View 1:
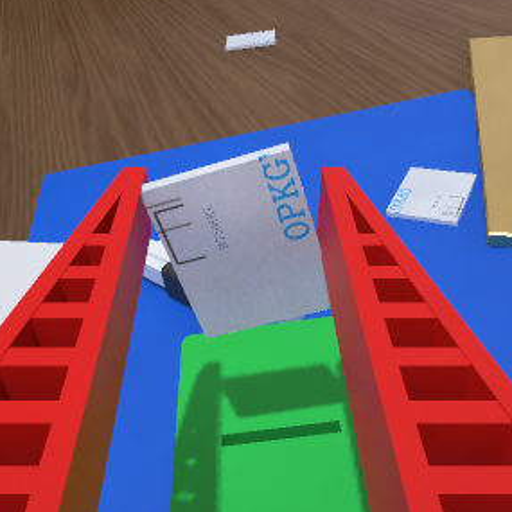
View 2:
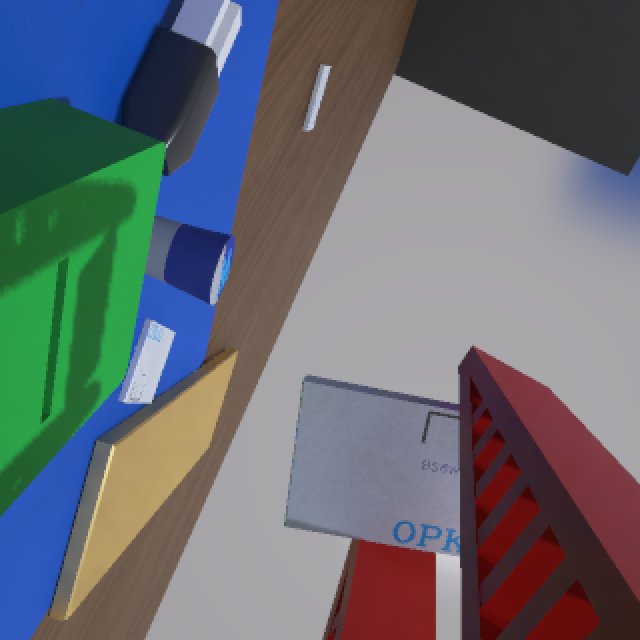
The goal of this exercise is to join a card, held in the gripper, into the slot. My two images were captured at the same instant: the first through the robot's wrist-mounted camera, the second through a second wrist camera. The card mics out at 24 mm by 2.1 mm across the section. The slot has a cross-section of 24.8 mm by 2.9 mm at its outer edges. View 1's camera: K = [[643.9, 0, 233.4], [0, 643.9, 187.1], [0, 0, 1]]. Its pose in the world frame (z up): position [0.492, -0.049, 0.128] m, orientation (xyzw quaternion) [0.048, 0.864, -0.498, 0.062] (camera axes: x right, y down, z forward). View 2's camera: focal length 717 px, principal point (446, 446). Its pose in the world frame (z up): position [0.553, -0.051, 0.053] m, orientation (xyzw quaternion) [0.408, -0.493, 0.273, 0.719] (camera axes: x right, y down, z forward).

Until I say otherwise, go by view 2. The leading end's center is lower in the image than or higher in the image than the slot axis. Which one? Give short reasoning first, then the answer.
Leading end at (293, 454), slot at (54, 344)
Gap along the axis ≈ 34.5 mm
Pushed straight in, it lands at (38, 371)
Its miss has a component of 30.2 px toward the bottom of the picture
Scale that way ≈ 7.56 px/mm
Offset = 30.2 / 7.56 = 4.0 mm
=> Lower
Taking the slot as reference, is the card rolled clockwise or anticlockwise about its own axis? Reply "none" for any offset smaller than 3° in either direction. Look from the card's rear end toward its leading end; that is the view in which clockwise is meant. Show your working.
Across its leading end, its midline runs from (285, 522) to (303, 377)
Matched to the slot, that would run from (285, 521) to (303, 378)
So it's rolled about 1° clockwise
=> none
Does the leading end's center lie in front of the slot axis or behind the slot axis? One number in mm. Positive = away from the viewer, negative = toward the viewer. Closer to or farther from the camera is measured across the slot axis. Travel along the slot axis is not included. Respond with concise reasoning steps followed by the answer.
View 2: leading end at (293, 454), slot at (54, 344)
View 1: leading end at (271, 319), slot at (280, 433)
Let g be the gap along the axis, d the offset away from view 2's camera, and s the offset downward in view 2
s ≈ 4.0 mm
In view 2 it looks 32.0 mm out along the axis: 0.95 g + 0.32 d - 0.01 s = 32.0
In view 1 it looks 2.0 mm across the axis (right is positive): 0.59 d + 0.8 s = 2.0
Solving: g = 34.4 mm, d = -2.0 mm
=> -2.0
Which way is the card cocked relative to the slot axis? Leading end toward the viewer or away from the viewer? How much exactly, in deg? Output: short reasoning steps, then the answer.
Leading end at (293, 454)
20 mm back along its center line: (433, 479)
If it were straight, that would be at (427, 497)
The difference has a component of 2.1 px toward the viewer
At about 1.25 px/mm, that's 2.1 / 1.25 = 1.7 mm
Its rear end leans asin(1.7 / 20) = 5° that way, so its leading end points away from the viewer
=> Away, 5°
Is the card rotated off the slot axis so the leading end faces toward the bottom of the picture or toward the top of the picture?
Down
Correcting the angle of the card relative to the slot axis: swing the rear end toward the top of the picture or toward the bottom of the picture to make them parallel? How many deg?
Down, 8°
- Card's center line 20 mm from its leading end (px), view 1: (236, 229)
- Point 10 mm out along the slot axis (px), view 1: (274, 400)
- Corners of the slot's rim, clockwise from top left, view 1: (221, 435), (339, 420), (341, 432), (221, 446)
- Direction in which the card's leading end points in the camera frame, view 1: [0.31, 0.82, 0.48]
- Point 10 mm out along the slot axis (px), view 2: (129, 369)
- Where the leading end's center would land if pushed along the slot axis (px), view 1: (293, 448)
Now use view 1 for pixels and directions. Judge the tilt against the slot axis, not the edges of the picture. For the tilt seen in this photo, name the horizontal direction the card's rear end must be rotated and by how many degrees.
Right, 9°
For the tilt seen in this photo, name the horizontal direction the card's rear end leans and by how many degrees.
Left, 9°
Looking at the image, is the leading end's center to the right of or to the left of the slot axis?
Right
